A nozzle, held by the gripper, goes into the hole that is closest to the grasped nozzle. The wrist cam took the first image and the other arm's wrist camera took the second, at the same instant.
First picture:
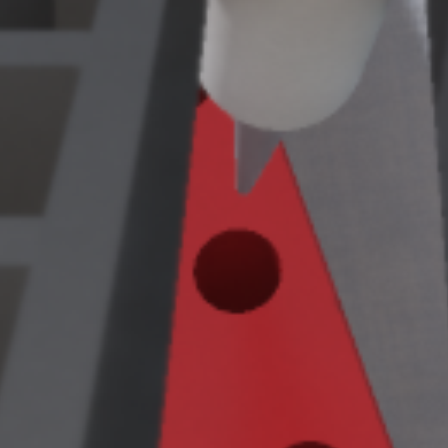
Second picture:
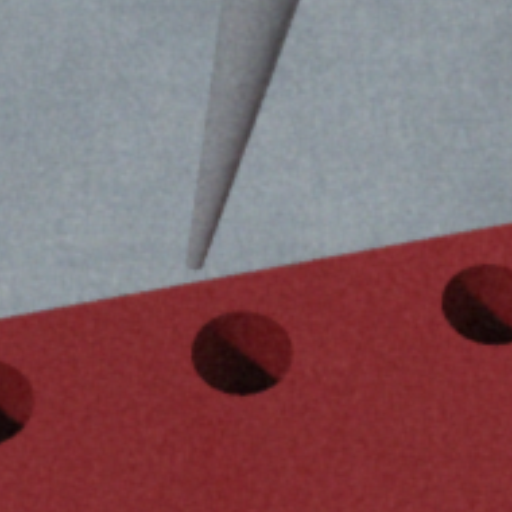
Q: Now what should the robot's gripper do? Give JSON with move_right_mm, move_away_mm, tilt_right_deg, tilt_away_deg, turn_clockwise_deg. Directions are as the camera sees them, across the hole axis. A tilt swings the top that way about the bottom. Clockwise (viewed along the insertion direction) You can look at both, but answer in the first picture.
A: {"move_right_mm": -1.4, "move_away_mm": -4.7, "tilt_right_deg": -4, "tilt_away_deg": 10, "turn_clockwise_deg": 0}
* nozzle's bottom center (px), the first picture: (244, 187)
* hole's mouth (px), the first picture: (237, 270)
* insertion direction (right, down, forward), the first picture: [-0.01, 0.55, 0.84]
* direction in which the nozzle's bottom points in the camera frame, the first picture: [-0.09, 0.41, 0.91]
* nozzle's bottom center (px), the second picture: (194, 263)
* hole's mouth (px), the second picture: (242, 352)
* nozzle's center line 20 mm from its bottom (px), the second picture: (230, 120)
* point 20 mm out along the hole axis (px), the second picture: (243, 229)
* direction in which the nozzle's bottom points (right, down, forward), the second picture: [-0.20, 0.73, 0.66]
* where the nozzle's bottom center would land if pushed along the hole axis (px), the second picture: (195, 340)
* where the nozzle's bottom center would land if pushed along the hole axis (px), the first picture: (246, 231)
